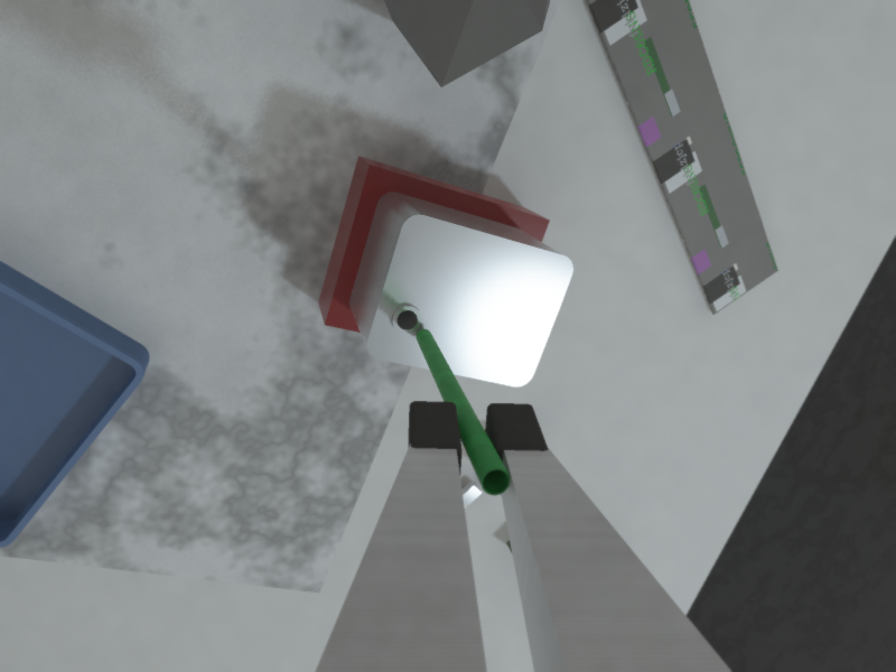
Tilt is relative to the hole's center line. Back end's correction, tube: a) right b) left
a

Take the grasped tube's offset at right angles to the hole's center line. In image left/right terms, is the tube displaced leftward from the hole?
No

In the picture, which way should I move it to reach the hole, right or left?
left

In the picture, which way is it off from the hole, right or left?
right

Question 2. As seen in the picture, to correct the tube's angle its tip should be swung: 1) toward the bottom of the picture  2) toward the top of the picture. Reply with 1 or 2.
2

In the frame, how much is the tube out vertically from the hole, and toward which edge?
5.3 mm, toward the bottom edge

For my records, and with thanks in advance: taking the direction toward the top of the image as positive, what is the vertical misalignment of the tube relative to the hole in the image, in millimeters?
-5.3 mm

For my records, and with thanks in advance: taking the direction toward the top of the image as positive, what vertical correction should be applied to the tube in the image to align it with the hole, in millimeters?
+5.3 mm
